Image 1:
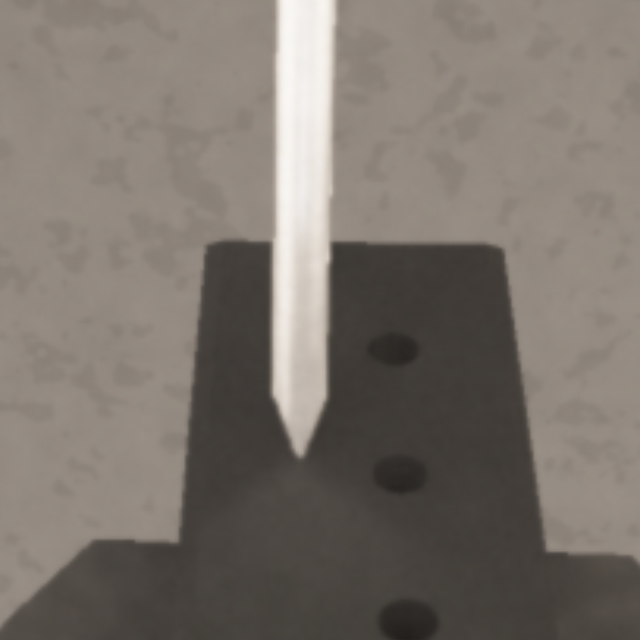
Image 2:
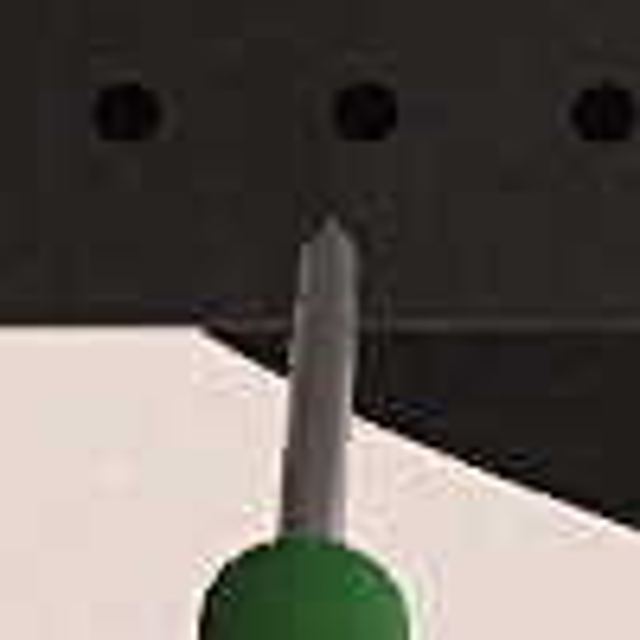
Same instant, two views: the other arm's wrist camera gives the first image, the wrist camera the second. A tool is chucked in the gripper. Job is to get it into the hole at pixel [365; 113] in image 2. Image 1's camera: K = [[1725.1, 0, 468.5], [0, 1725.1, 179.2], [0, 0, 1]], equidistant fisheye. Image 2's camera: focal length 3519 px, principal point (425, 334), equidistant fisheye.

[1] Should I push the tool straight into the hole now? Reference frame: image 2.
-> Not yet. Swing the tool's rear end 3° right, pivoting on its tip. Move the tool 2 mm right and 6 mm to the near side. Then push it straight in.
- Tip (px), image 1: (300, 454)
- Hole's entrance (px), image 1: (400, 474)
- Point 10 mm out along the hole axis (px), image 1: (406, 354)
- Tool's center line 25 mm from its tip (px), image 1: (304, 113)
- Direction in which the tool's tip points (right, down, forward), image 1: [-0.06, 0.87, 0.50]
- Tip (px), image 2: (332, 222)
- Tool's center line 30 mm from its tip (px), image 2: (312, 508)
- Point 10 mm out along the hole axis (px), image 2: (372, 196)
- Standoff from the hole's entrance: 0 mm
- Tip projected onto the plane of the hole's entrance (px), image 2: (332, 221)
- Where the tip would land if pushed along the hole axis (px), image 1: (300, 455)
